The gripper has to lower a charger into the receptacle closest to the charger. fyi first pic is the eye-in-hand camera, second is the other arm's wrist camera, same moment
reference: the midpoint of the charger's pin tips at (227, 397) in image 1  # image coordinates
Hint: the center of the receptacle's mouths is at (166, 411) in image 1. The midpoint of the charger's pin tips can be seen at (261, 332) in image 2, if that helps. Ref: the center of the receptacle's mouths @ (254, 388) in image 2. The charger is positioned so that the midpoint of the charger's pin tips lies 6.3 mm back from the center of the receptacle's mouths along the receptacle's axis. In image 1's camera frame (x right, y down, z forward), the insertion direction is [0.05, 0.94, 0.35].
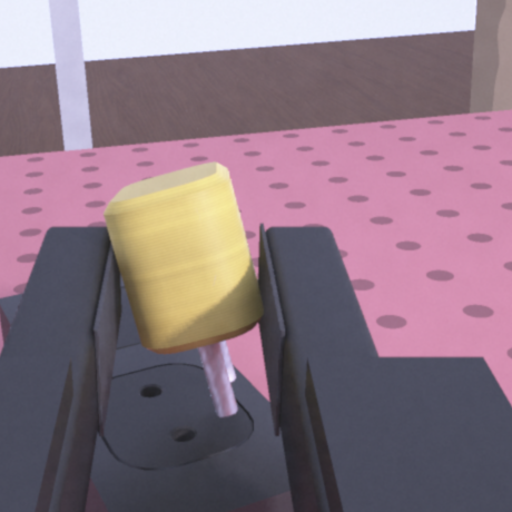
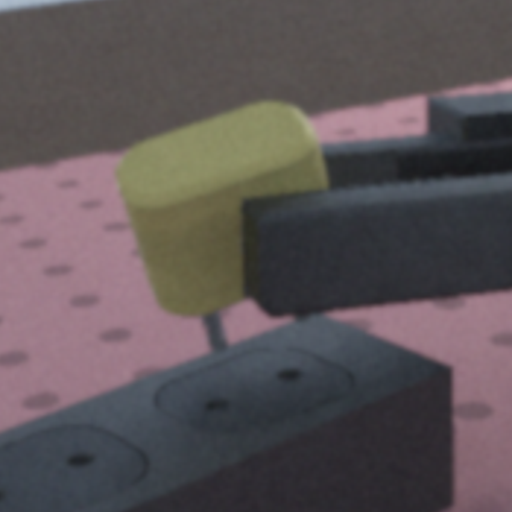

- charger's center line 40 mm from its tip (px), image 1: (175, 214)
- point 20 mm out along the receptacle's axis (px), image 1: (160, 329)
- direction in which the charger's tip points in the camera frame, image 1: [0.27, 0.95, 0.14]
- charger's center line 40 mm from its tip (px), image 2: (220, 176)
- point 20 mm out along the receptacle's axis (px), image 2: (247, 298)
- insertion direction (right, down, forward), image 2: [0.07, 0.93, 0.36]
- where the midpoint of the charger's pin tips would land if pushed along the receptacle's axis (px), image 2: (263, 358)
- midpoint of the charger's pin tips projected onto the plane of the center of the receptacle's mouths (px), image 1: (228, 423)
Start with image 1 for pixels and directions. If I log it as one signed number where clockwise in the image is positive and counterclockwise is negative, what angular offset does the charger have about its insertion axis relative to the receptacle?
23°
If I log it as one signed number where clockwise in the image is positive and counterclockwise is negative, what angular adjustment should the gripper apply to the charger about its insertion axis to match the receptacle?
-23°
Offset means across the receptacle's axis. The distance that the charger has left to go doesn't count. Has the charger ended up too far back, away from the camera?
No
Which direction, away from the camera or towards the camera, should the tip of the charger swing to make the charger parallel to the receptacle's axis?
away
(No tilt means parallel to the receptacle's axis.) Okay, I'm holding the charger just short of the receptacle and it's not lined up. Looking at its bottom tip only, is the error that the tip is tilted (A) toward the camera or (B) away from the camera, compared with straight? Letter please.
A
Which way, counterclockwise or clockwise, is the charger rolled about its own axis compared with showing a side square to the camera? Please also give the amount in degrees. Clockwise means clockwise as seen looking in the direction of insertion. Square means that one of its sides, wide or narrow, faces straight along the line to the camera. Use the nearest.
clockwise, 5 degrees
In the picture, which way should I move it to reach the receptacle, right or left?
left
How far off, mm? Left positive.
-13.2 mm
